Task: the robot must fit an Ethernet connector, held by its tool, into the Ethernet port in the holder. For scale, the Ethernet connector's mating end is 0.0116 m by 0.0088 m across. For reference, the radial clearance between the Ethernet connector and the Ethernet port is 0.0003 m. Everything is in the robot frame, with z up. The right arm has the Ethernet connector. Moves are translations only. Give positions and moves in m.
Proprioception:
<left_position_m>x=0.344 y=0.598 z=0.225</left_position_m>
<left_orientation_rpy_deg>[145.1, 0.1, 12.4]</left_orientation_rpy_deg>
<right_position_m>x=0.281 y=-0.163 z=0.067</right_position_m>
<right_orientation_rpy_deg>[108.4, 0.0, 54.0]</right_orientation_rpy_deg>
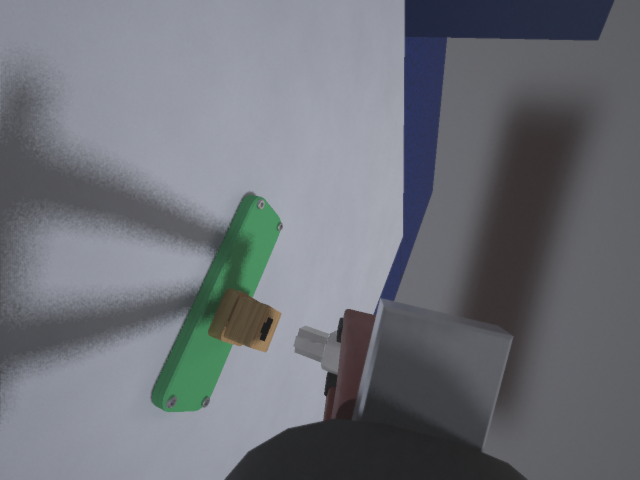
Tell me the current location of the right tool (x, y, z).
x=0.281 y=-0.163 z=0.067
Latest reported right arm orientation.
[108.4, 0.0, 54.0]
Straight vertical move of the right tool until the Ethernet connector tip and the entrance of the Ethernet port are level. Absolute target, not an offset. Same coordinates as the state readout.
x=0.281 y=-0.163 z=0.043
